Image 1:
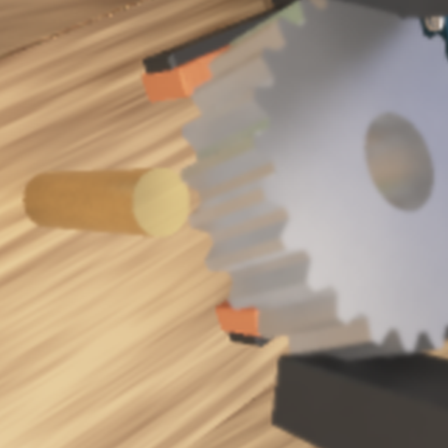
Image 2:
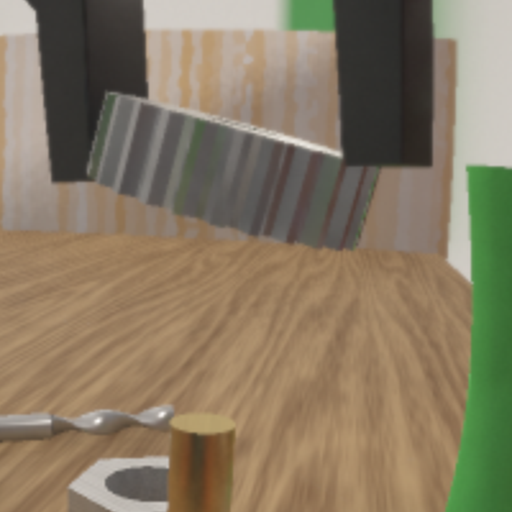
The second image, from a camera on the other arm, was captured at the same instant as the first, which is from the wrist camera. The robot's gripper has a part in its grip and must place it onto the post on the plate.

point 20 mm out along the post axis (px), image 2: (208, 308)
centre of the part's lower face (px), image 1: (324, 189)
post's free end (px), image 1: (161, 202)
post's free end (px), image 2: (203, 423)
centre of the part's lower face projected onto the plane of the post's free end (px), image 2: (213, 424)
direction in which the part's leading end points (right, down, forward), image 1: [-0.53, 0.32, 0.79]
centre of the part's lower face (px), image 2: (222, 206)

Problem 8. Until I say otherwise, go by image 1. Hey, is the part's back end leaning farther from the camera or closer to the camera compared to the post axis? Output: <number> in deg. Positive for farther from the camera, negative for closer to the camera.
-1
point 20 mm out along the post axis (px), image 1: (240, 203)
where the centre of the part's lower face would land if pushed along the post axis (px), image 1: (161, 190)

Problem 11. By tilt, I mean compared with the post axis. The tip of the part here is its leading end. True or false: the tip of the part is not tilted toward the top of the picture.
True

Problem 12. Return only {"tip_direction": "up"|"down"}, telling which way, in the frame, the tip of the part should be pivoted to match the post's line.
{"tip_direction": "up"}
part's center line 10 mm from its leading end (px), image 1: (380, 169)
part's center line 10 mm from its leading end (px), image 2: (239, 146)
